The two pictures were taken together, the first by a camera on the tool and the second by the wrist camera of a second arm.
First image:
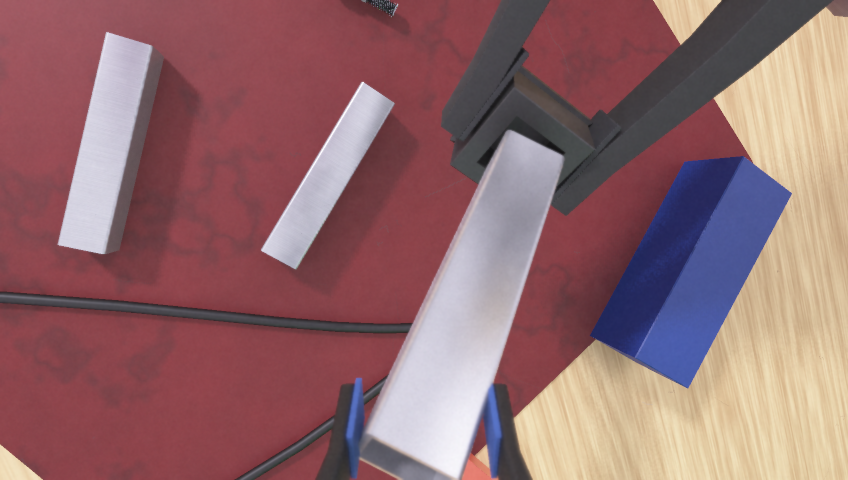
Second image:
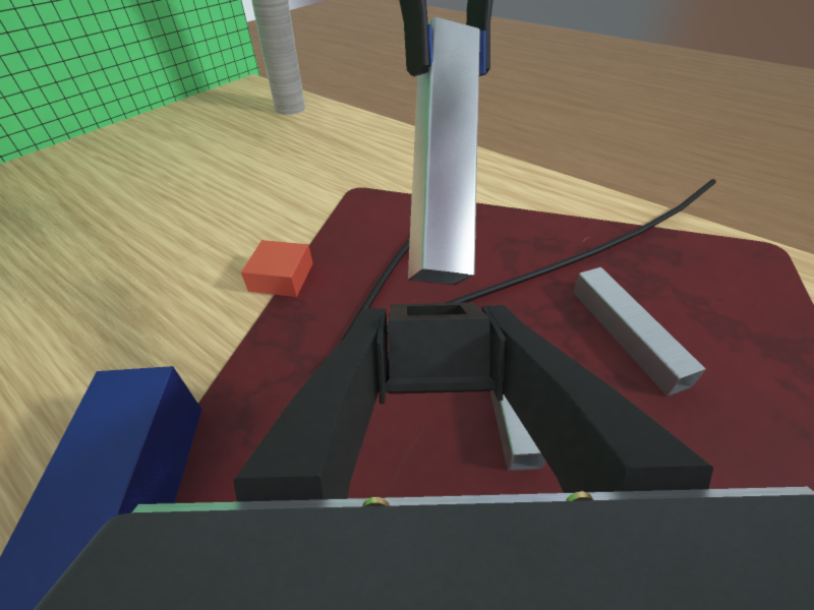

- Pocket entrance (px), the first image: (520, 157)
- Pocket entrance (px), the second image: (435, 309)
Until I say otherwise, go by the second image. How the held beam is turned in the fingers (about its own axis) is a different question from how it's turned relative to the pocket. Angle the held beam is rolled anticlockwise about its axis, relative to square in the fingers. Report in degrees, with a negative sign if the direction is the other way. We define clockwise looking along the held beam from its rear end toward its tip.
-16
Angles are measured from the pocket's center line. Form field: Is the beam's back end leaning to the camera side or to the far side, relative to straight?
The back end leans 19° to the far side.
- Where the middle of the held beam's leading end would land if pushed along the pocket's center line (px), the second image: (440, 311)
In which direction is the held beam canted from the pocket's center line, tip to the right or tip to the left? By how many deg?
3° left
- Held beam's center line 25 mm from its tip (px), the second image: (442, 213)
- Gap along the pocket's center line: 12.7 mm
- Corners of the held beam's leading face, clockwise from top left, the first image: (507, 128), (566, 157), (537, 198), (484, 171)
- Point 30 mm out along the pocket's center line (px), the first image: (522, 202)
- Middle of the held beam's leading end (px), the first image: (523, 165)
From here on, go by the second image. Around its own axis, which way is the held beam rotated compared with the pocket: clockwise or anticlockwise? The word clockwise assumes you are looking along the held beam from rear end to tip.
Anticlockwise
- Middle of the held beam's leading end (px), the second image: (439, 277)
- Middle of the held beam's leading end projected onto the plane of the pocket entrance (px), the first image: (522, 148)
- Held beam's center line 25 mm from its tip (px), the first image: (502, 217)
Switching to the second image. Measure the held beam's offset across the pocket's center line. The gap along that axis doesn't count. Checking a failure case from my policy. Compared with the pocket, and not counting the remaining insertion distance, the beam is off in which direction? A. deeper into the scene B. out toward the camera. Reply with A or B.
B
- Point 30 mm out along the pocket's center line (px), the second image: (434, 230)
